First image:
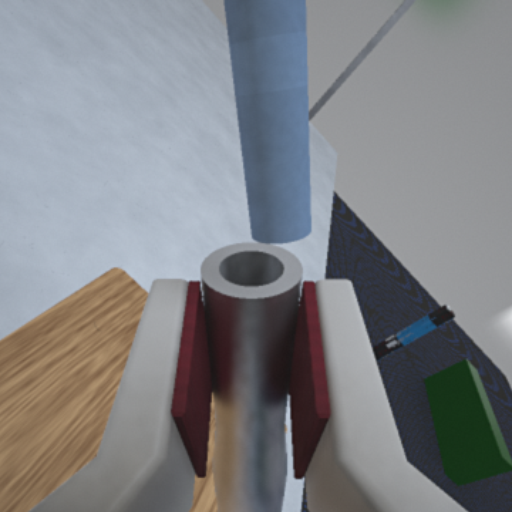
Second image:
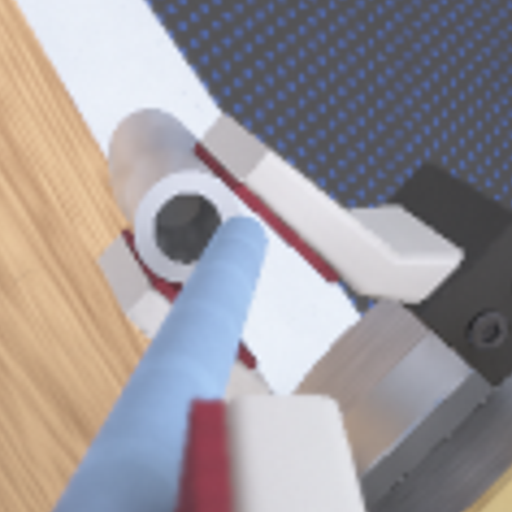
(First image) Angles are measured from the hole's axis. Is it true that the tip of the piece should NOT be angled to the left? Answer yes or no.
no
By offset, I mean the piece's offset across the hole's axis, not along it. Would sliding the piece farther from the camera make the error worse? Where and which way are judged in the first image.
No
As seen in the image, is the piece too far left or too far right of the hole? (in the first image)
Too far right
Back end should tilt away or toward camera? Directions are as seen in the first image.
toward
